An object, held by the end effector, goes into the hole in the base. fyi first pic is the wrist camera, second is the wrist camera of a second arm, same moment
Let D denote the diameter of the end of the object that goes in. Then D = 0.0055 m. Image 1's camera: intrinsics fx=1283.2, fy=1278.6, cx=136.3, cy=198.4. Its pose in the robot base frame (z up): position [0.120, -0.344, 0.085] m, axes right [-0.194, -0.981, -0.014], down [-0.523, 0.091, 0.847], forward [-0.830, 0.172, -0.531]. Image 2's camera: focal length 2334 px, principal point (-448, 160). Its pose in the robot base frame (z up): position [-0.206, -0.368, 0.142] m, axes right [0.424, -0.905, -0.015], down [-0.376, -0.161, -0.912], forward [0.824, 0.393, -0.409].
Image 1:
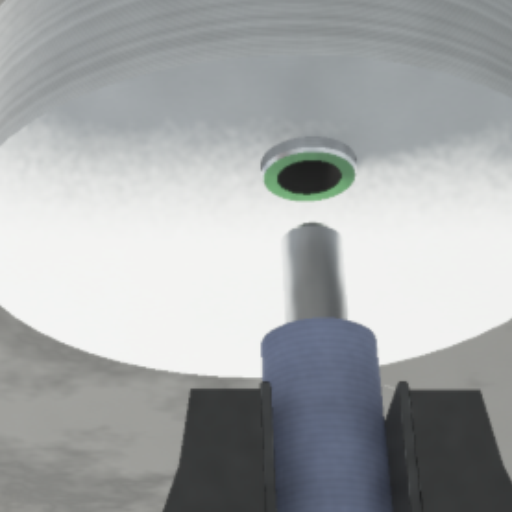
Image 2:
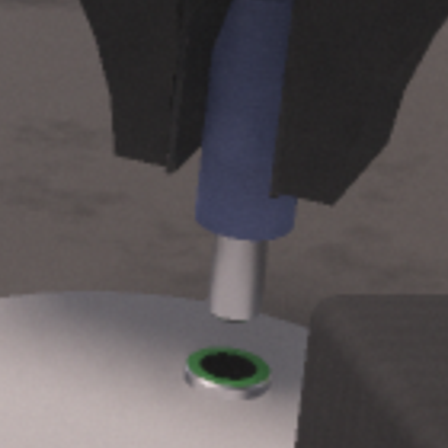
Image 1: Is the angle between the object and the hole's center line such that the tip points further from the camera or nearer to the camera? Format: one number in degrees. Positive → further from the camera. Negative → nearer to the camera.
0
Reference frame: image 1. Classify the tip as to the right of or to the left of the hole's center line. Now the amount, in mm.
left, 0.2 mm
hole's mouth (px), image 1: (309, 177)
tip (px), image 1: (310, 233)
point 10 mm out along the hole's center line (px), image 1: (315, 271)
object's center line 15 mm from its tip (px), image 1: (321, 386)
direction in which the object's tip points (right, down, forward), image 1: [0.01, -0.85, 0.53]
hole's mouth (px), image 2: (228, 366)
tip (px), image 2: (232, 314)
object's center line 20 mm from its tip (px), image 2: (253, 139)
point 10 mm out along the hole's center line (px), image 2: (238, 282)
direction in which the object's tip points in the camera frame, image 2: [0.01, 0.91, 0.41]
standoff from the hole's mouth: 6.1 mm
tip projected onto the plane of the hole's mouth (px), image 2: (226, 365)
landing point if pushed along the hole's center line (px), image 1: (307, 176)
